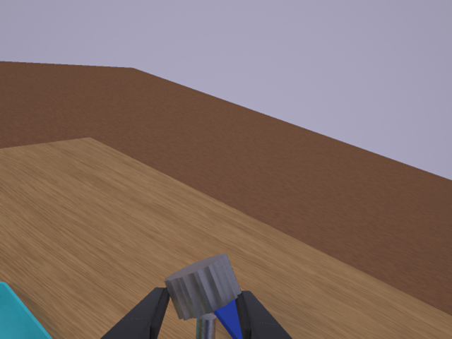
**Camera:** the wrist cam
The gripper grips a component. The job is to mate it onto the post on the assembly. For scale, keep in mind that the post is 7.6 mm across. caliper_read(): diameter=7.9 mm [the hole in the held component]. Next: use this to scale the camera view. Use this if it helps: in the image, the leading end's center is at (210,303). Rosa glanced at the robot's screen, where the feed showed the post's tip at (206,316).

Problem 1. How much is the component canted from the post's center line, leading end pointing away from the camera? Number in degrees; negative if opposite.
-3.7
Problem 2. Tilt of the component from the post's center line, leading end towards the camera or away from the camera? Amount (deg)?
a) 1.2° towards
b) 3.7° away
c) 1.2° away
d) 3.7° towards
d
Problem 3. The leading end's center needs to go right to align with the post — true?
No
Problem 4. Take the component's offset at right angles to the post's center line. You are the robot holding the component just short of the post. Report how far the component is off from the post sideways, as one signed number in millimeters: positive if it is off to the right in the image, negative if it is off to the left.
+1.2 mm
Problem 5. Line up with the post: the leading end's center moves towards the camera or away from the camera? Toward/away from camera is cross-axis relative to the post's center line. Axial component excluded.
Away
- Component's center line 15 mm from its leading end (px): (195,266)
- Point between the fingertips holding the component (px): (202,294)
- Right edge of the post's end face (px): (216,316)
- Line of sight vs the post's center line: 70.8°
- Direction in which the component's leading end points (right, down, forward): [0.37, 0.93, -0.05]
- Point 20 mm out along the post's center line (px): (209,264)
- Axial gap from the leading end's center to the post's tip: 5.6 mm
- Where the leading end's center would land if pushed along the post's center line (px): (209,318)
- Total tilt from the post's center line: 25.1°
